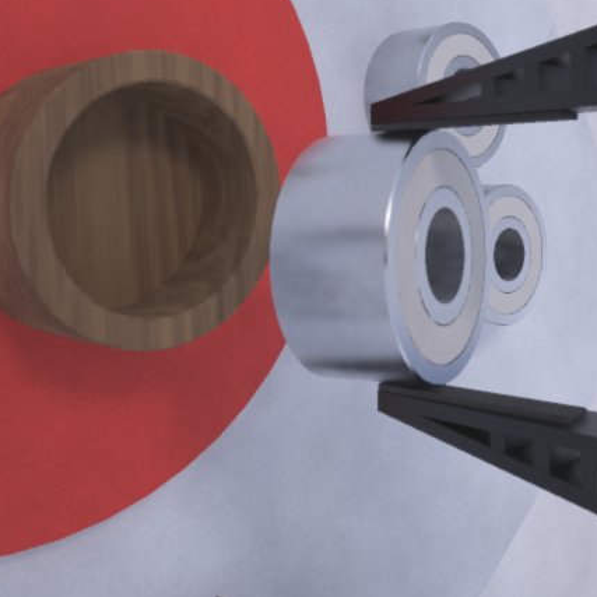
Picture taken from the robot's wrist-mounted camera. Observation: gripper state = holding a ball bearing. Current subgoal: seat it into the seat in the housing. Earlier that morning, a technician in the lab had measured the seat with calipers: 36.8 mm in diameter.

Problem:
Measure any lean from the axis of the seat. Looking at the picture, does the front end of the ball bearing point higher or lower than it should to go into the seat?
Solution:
lower
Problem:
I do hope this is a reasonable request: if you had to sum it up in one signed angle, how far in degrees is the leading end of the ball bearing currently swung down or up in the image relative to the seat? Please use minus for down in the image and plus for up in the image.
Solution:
-2°
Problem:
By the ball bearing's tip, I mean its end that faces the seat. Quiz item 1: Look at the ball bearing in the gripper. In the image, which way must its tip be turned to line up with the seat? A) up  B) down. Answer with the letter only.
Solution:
A
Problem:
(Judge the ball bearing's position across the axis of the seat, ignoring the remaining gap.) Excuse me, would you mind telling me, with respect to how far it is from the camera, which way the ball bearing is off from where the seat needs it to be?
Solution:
Too far from the camera
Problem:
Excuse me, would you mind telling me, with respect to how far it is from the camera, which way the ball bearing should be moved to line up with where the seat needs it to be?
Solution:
Nearer the camera
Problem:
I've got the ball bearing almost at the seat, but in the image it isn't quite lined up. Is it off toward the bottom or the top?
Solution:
bottom
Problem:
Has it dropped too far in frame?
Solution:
Yes
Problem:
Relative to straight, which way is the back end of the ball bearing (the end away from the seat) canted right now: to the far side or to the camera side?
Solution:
Far side
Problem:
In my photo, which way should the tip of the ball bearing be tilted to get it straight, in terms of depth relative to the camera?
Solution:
Away from the camera
